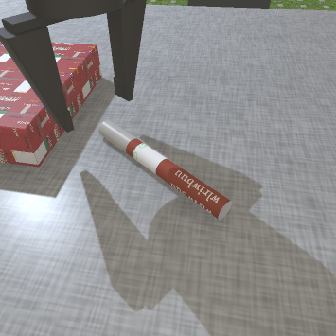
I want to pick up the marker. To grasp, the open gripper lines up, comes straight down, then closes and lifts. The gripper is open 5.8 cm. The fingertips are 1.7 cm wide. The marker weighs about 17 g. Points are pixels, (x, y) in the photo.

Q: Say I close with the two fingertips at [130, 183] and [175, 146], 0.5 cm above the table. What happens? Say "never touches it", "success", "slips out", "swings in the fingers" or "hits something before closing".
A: success
